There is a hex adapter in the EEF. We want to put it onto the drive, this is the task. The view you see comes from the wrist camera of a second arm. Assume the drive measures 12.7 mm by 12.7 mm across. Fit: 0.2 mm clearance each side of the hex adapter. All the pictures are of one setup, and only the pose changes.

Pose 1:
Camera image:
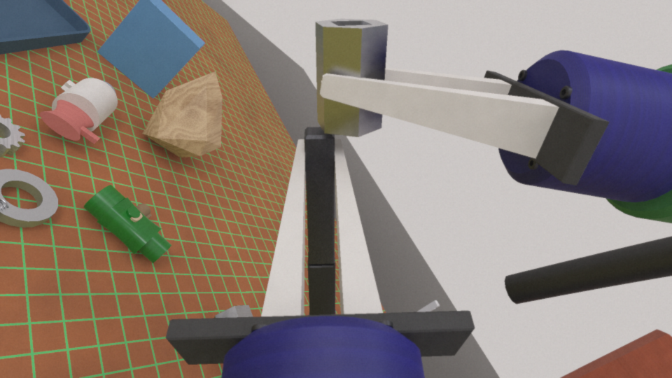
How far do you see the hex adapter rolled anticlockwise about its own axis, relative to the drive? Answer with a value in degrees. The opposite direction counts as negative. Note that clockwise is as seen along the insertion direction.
+11

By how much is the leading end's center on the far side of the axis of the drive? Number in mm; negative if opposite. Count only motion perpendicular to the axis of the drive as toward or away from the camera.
+1

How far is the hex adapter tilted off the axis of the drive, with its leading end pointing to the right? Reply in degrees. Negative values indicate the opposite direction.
0

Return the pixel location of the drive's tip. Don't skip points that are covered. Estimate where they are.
(319, 130)

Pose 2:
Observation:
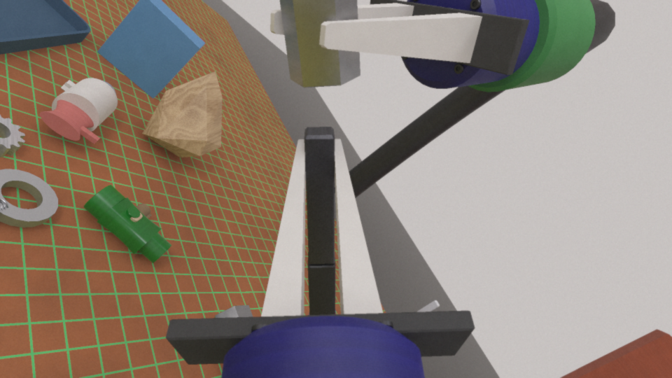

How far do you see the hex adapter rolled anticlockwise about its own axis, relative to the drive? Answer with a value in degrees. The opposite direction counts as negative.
+23

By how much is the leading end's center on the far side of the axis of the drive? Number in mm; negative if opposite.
0

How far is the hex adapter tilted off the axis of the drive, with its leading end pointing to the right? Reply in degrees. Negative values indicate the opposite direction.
+5

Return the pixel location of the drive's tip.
(319, 130)

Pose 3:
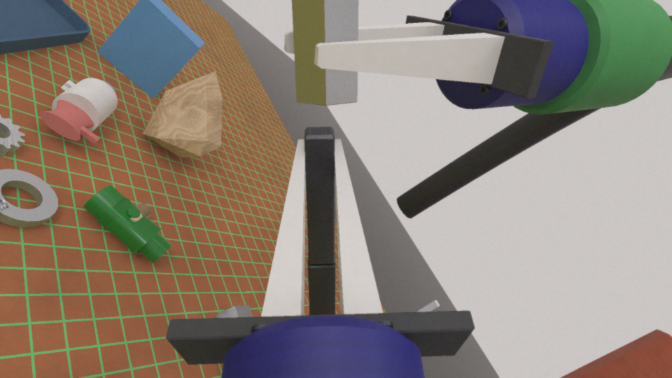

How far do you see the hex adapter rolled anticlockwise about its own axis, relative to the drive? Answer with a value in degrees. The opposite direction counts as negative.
-3

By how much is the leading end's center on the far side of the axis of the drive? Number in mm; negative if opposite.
+3

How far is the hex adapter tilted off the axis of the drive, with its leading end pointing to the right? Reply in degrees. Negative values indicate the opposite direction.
+1

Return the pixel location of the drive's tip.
(319, 130)

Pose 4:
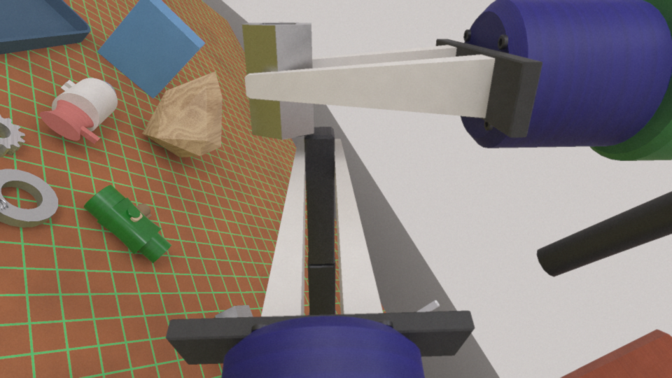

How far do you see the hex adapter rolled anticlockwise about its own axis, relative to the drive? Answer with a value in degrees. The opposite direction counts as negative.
+1

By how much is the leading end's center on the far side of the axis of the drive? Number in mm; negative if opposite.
-3

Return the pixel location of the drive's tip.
(319, 130)

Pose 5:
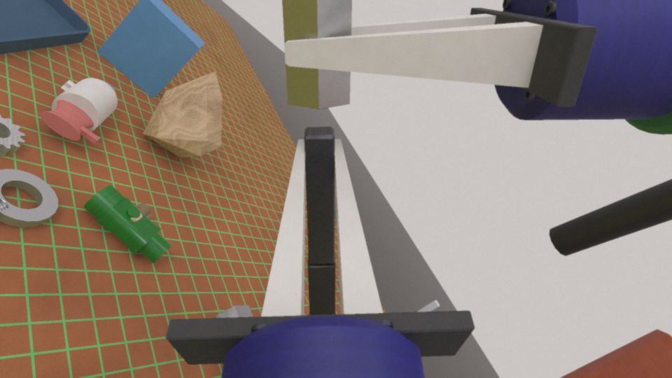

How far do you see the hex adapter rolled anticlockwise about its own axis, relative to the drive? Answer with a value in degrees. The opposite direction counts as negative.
0

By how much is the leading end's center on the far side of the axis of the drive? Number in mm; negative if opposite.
0

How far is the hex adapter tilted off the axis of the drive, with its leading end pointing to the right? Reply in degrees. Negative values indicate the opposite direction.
0

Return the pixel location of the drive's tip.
(319, 130)

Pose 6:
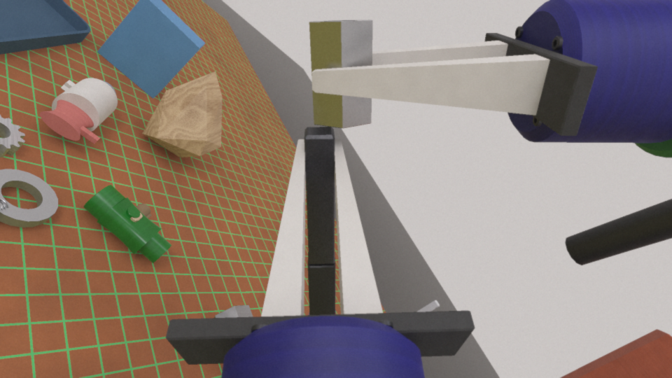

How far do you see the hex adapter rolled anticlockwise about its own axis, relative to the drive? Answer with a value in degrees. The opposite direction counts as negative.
-3

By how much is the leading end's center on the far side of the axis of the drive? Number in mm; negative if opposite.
+8

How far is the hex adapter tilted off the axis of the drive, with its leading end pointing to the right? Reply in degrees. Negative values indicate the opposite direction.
+2

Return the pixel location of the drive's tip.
(319, 130)

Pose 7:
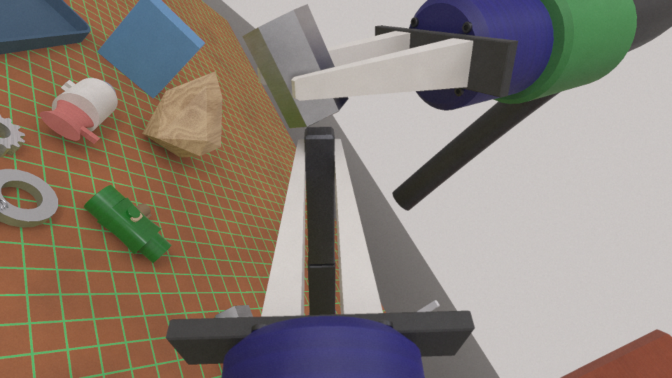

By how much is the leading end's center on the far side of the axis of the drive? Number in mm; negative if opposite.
+4

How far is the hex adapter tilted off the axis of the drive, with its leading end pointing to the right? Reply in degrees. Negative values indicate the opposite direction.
+24

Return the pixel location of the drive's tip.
(319, 130)

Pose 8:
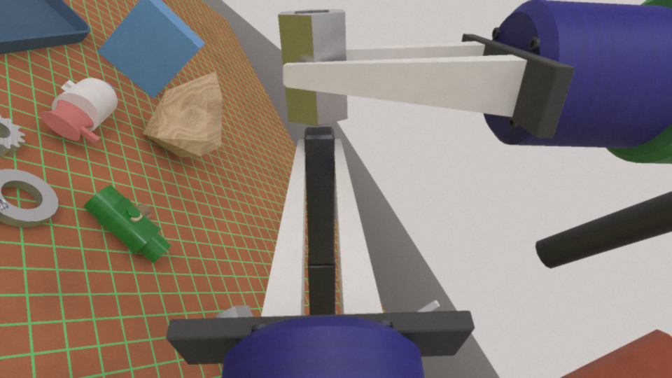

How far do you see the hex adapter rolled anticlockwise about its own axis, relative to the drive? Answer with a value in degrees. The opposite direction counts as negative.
0

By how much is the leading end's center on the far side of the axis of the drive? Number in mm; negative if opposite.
+4

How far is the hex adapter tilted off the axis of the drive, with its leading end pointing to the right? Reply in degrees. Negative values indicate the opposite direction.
+2

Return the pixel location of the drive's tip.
(319, 130)
